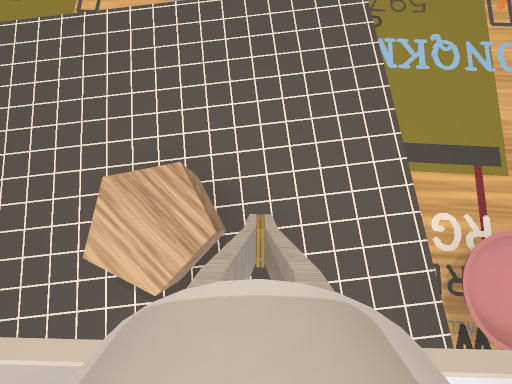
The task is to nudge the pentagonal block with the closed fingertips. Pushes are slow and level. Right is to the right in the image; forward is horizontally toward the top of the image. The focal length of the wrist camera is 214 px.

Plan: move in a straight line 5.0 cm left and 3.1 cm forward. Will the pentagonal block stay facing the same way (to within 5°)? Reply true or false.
false

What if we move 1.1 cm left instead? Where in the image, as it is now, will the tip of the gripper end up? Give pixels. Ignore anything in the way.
[243, 230]

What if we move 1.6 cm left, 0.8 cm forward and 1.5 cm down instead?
[238, 219]
